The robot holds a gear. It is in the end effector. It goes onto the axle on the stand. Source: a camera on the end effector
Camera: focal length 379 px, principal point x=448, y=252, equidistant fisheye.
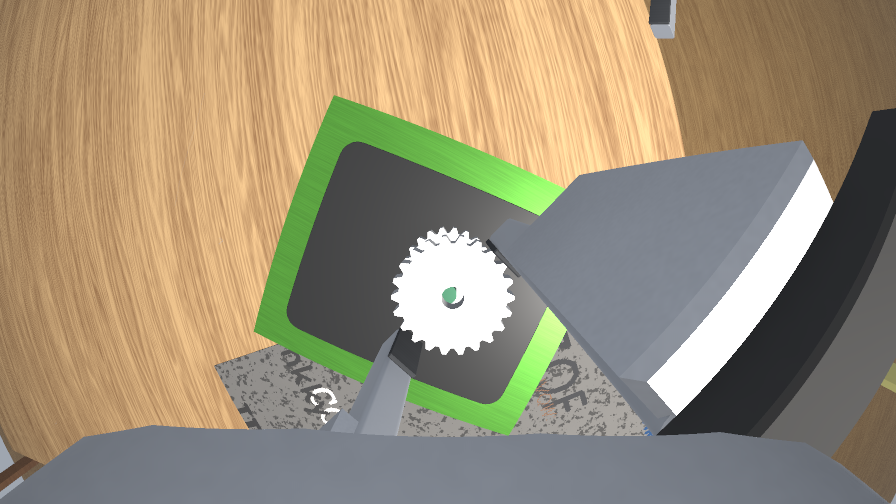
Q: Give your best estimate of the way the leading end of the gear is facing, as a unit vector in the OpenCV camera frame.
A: [0.02, -0.14, 0.99]
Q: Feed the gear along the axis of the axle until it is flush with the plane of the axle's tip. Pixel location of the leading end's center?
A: x=452, y=292
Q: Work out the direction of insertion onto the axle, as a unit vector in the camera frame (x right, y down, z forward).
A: [0.02, -0.14, 0.99]
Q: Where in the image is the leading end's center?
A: x=452, y=293
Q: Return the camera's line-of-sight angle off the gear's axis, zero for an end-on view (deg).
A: 14°
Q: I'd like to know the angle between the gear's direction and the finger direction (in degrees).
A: 0°
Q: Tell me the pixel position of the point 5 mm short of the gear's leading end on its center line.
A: x=452, y=296
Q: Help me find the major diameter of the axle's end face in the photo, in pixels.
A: 21 px
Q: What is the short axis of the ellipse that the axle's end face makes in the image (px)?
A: 20 px
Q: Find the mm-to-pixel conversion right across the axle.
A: 2.7
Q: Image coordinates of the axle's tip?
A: x=446, y=294
